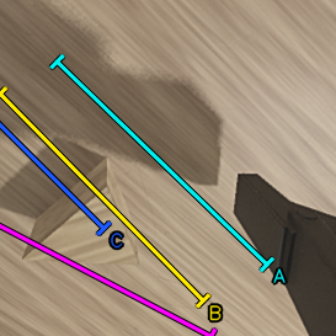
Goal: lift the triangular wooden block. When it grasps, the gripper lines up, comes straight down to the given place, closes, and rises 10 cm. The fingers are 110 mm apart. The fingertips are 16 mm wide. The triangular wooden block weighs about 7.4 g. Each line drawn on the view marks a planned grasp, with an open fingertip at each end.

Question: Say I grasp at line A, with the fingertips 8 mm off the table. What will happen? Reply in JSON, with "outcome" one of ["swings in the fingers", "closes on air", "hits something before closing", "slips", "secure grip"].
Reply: {"outcome": "closes on air"}
